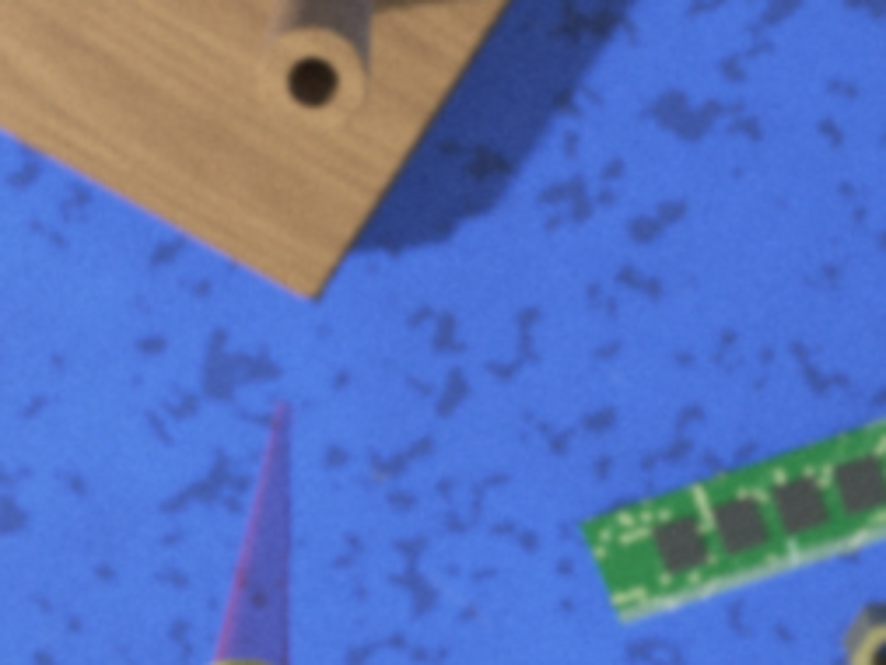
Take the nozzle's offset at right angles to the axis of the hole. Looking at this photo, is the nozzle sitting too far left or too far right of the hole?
It's sitting too far right.
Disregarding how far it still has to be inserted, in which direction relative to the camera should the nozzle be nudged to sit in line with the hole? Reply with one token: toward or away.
toward
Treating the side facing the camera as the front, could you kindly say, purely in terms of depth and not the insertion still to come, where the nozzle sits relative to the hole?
Behind it
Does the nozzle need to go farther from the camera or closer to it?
Closer to the camera, by 8 mm.
